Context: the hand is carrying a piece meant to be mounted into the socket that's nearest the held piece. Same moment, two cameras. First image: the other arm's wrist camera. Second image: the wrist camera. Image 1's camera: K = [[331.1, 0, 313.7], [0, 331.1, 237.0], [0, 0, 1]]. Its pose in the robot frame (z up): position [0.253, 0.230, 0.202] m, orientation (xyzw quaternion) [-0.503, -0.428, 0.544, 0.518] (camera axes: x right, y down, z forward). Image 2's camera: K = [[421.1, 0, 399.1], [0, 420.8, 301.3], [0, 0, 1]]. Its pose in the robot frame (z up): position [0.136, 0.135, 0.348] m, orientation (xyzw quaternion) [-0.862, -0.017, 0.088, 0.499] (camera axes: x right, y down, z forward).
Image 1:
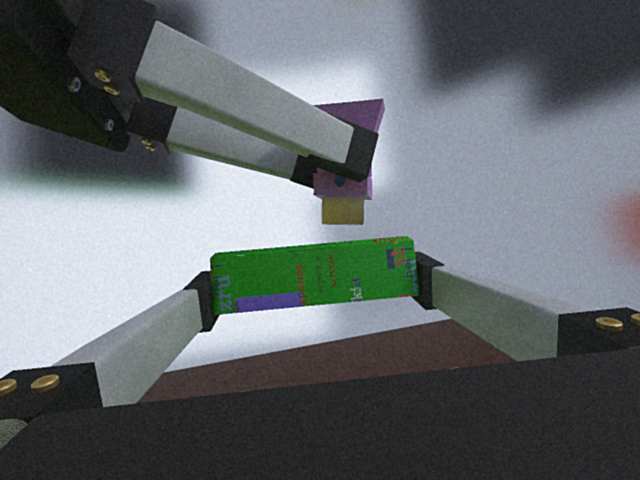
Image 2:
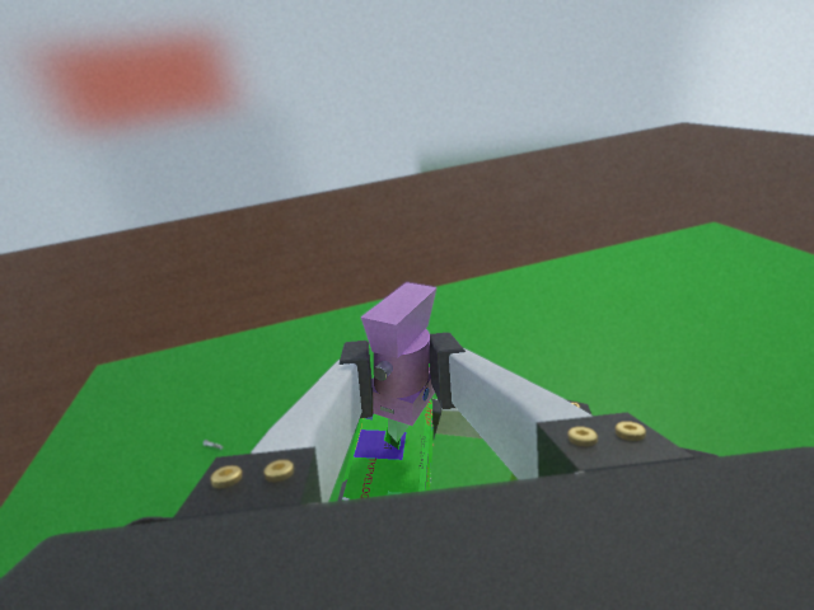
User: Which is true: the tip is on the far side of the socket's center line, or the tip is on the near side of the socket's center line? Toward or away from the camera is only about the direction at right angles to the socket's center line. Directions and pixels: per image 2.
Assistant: Near side
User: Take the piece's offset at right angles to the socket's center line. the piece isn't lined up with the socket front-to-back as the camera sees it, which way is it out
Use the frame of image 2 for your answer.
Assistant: forward, toward the camera
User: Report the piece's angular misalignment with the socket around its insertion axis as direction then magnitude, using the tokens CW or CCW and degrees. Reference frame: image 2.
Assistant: CW 18.6
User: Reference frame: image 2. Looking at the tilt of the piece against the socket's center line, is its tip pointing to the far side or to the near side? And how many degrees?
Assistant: Near side, 5.6°
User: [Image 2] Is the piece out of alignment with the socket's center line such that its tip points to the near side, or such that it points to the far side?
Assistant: Near side
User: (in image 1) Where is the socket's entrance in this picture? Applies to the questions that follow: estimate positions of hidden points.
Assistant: (355, 241)
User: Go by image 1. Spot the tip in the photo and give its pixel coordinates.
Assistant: (343, 224)
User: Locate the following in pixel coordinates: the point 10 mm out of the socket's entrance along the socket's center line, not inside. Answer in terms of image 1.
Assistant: (353, 219)
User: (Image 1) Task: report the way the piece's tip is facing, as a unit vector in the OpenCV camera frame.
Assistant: [-0.02, 1.00, -0.01]
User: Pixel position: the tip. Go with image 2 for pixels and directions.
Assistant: (401, 426)
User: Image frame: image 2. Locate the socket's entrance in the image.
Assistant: (394, 429)
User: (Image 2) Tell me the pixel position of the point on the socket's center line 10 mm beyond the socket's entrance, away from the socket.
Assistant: (392, 411)
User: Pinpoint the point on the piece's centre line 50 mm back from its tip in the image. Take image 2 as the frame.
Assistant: (401, 310)
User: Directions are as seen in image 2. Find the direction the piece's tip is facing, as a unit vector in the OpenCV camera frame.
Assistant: [0.00, 0.92, 0.40]
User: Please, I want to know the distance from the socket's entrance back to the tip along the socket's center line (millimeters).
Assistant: 7.7 mm
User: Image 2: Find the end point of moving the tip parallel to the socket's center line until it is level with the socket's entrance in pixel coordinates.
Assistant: (402, 439)
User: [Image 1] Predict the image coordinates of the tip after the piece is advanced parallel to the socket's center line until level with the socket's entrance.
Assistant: (344, 241)
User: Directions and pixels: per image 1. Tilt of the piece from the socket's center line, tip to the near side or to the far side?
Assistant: Far side
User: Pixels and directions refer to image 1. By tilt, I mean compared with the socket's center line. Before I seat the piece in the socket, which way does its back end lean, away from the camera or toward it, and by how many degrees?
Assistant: Toward the camera, by 1.7 degrees.
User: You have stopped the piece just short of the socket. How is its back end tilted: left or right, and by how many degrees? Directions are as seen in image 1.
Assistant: Right, 6.5°
